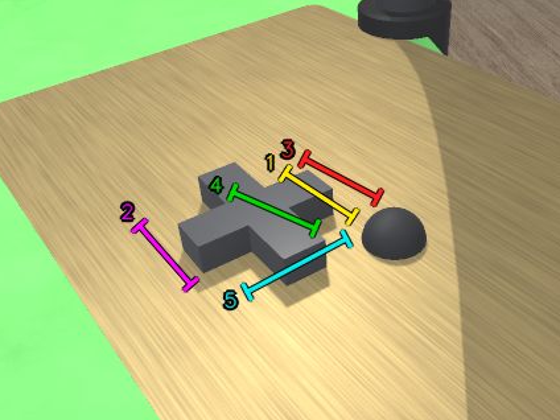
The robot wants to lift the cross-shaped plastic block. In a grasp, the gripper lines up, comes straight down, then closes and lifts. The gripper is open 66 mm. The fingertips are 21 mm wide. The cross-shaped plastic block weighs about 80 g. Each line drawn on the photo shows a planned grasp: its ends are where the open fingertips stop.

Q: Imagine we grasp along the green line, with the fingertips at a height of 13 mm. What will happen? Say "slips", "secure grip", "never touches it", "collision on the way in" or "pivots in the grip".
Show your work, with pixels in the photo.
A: Open fingertips: [232, 192] and [315, 228]
Way in: a finger hits the cross-shaped plastic block at [219, 191].
Answer: collision on the way in
